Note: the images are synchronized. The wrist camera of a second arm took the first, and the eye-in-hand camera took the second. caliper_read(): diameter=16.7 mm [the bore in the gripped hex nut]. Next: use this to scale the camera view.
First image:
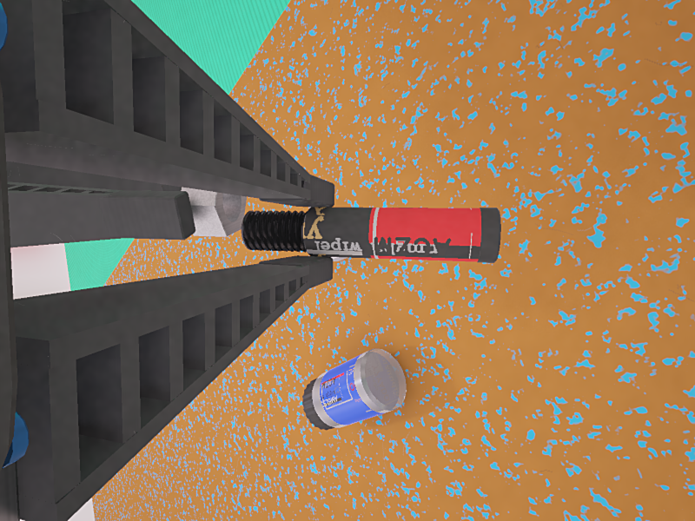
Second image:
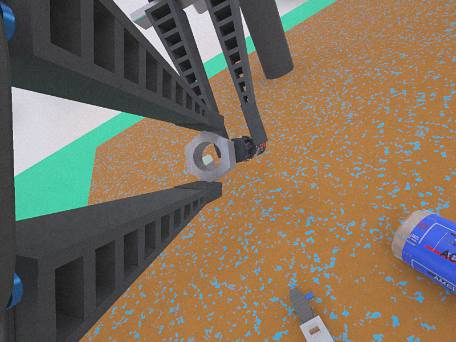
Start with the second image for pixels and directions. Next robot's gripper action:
Tilt the gripped hex nut's tail end 4.7° down in the image, pivoting on its leading end. Move the gripped hex nut 11.5 mm closer to the camera. Then slide it straight on.

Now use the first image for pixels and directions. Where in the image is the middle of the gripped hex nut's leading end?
(232, 200)

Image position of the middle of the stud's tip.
(250, 230)

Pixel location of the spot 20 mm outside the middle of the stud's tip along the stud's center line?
(204, 229)

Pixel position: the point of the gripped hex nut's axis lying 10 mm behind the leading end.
(208, 200)

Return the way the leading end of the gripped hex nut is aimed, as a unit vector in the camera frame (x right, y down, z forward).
[0.99, 0.03, -0.13]

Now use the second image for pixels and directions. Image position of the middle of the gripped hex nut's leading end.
(215, 156)

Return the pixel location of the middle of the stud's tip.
(235, 150)

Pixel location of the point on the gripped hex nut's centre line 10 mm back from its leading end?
(209, 156)

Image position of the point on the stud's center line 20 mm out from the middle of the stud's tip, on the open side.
(227, 152)

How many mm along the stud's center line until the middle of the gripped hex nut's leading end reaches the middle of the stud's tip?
7.1 mm

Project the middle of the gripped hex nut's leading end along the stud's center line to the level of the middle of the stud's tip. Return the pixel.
(218, 155)

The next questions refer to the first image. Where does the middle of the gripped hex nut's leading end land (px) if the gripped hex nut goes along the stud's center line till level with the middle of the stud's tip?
(249, 200)

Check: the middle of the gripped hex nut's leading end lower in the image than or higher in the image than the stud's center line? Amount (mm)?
Higher, 11.6 mm
